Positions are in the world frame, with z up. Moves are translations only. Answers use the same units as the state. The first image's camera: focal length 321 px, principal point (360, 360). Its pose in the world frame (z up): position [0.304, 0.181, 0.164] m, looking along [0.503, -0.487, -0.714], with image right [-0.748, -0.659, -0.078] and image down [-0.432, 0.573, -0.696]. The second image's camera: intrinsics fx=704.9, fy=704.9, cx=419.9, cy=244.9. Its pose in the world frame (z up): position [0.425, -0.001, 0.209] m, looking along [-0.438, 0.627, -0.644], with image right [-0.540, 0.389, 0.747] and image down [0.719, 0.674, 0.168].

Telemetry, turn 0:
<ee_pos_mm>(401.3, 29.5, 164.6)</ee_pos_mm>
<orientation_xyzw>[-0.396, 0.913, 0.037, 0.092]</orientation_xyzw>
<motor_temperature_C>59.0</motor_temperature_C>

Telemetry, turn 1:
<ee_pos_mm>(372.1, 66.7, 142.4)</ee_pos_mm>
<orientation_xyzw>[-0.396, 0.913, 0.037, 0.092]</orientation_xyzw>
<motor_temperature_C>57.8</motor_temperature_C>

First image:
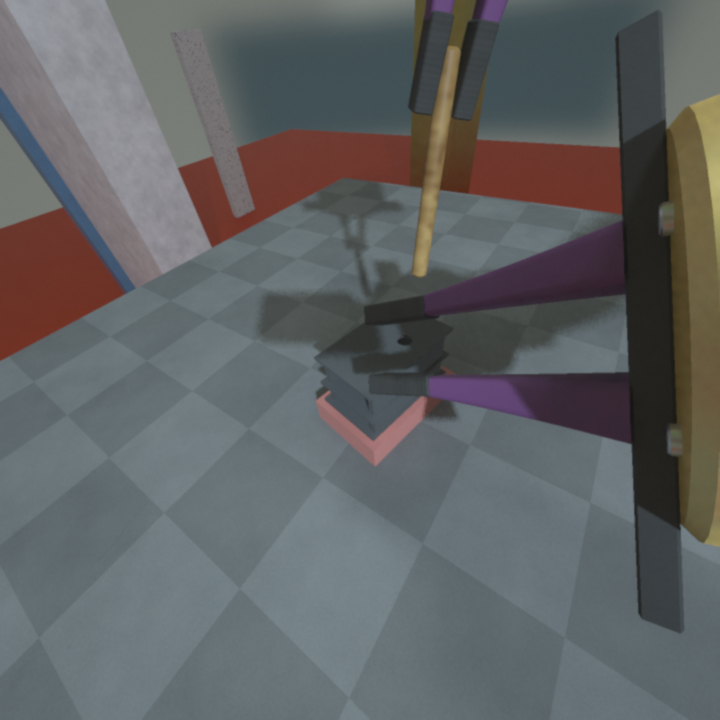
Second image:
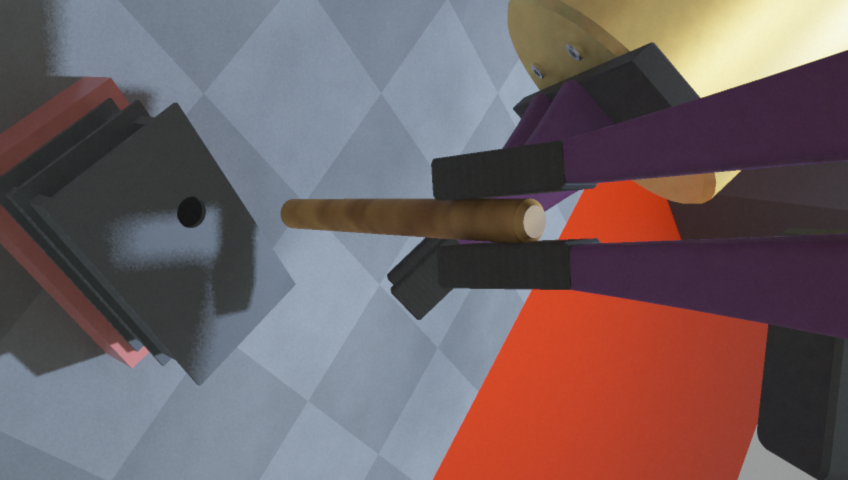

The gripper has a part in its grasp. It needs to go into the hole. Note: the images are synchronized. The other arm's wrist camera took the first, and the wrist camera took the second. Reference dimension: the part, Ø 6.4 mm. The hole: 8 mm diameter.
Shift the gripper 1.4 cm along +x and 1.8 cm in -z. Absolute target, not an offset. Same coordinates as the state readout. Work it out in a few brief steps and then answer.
Now at (372.1, 66.7, 142.4)
Move by (14.0, 0.0, -18.0)
x: 372.1 + 14.0 = 386.1
y: 66.7 + 0.0 = 66.7
z: 142.4 - 18.0 = 124.4
Final answer: (386.1, 66.7, 124.4)

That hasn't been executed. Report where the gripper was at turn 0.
(401.3, 29.5, 164.6)

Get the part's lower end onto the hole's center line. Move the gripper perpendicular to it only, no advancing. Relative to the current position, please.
(4.4, 2.6, 0.0)
